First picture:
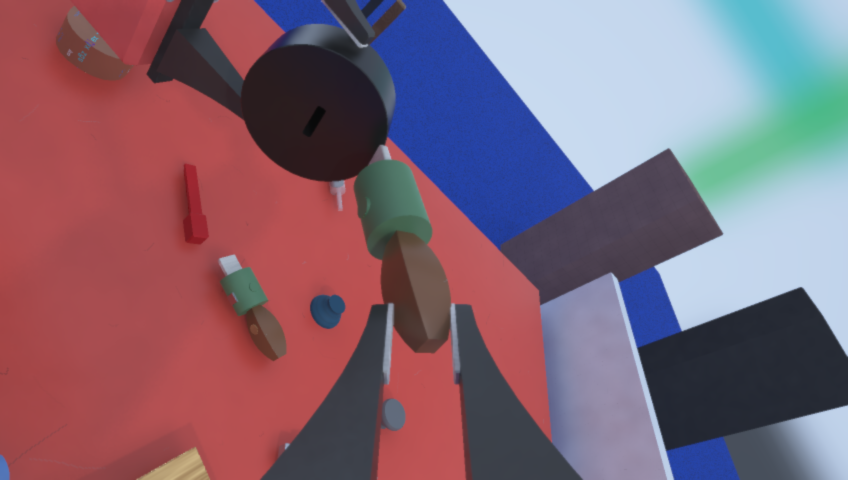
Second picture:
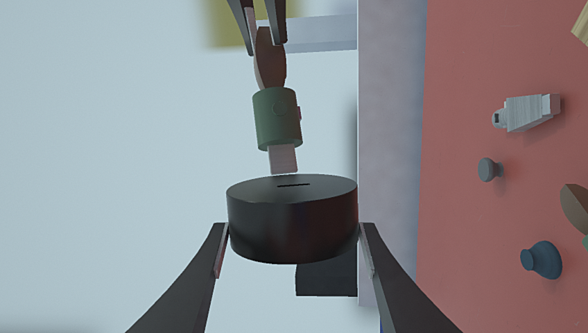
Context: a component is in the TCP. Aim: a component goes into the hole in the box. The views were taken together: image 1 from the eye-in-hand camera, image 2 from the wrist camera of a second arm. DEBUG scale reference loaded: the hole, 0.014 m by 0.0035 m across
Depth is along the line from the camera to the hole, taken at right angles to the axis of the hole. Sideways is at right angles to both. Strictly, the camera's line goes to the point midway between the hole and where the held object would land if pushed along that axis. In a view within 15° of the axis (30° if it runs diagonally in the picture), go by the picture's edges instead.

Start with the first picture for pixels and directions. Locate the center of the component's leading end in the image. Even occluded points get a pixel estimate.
(376, 158)

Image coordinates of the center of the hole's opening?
(313, 121)

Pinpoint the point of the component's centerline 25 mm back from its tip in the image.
(389, 204)

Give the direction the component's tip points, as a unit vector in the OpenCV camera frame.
[-0.25, -0.75, 0.61]

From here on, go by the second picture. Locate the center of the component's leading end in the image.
(284, 173)

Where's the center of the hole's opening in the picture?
(293, 185)

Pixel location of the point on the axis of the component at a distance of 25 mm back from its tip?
(278, 125)

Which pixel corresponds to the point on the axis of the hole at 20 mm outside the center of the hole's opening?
(291, 137)

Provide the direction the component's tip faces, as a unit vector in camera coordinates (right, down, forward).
[0.14, 0.97, -0.21]

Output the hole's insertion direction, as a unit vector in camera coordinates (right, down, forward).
[0.05, 0.99, 0.15]

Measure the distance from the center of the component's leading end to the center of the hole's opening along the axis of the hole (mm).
1

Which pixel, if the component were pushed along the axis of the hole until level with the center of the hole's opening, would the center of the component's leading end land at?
(284, 174)

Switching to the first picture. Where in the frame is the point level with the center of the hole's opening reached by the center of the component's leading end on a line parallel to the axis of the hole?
(376, 157)

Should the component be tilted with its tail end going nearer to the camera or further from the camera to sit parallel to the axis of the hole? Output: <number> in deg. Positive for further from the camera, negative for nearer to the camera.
-1

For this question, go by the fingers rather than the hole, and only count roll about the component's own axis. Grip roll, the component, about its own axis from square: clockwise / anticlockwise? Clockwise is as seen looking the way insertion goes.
clockwise

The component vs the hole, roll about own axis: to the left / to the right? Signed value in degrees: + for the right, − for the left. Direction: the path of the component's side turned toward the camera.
-6

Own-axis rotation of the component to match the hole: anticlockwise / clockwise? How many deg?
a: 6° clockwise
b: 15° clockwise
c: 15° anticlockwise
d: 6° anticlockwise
a

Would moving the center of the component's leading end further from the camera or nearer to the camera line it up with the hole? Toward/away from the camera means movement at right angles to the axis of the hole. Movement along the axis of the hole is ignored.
nearer

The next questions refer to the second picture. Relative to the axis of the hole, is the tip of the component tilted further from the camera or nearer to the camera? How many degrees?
21° nearer
